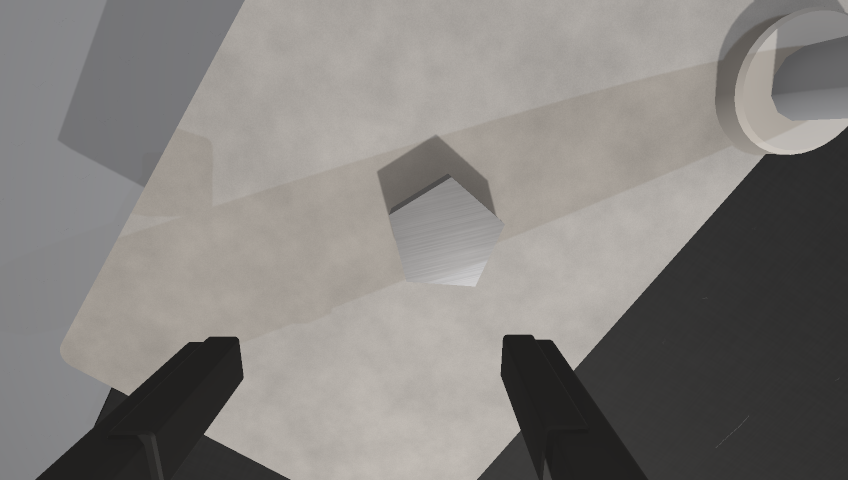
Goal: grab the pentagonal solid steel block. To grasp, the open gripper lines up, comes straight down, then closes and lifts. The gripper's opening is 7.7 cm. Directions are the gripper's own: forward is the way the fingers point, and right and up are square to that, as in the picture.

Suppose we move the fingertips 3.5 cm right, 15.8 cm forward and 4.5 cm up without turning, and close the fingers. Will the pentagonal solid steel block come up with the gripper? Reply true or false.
false

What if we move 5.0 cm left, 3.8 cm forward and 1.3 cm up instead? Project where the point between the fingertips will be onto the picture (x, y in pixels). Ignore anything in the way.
[250, 273]

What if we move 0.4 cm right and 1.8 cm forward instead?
[388, 328]
